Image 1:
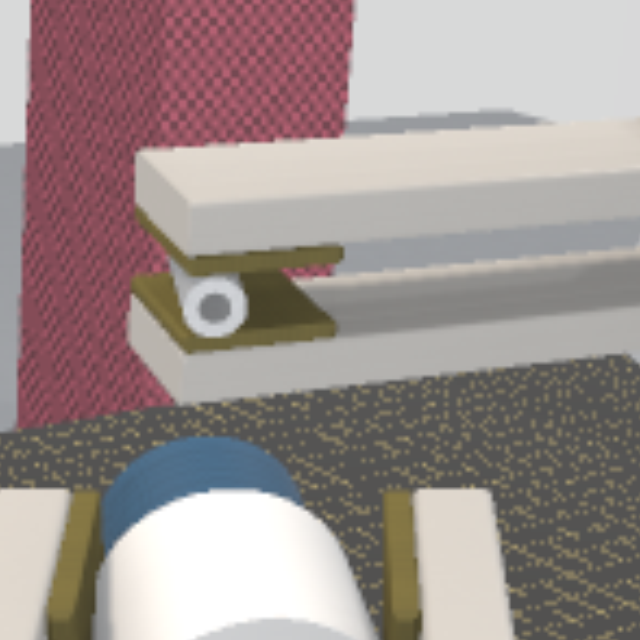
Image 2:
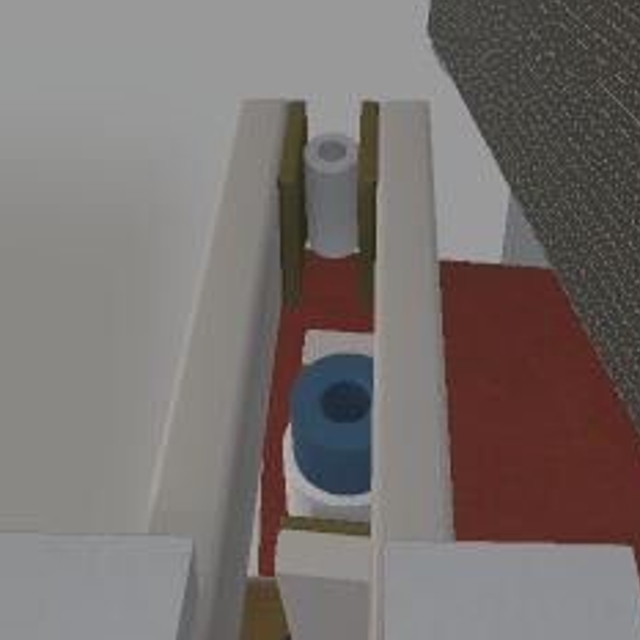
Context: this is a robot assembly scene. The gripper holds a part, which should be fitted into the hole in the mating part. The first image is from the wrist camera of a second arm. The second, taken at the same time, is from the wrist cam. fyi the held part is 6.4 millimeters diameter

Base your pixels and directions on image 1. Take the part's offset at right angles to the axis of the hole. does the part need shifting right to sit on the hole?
no
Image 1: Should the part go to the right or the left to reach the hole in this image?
The left
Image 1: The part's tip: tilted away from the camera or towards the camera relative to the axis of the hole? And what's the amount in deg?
0°
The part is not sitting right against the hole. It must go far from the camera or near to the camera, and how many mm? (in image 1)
Near to the camera, by 2.1 mm.
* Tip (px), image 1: (215, 308)
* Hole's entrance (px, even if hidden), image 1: (200, 528)
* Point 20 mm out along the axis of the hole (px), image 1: (169, 416)
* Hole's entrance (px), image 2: (346, 399)
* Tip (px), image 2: (334, 237)
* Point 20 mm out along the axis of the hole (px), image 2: (343, 311)
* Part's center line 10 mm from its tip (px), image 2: (332, 179)
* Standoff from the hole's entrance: 43.0 mm
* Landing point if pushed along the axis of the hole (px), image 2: (341, 445)
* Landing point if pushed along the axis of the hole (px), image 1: (293, 521)
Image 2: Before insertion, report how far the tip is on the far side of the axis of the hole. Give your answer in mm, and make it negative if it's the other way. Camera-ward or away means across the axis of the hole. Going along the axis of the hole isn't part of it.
-7.5
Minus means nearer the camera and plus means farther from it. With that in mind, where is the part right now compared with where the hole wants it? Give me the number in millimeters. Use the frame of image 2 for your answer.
-7.5 mm
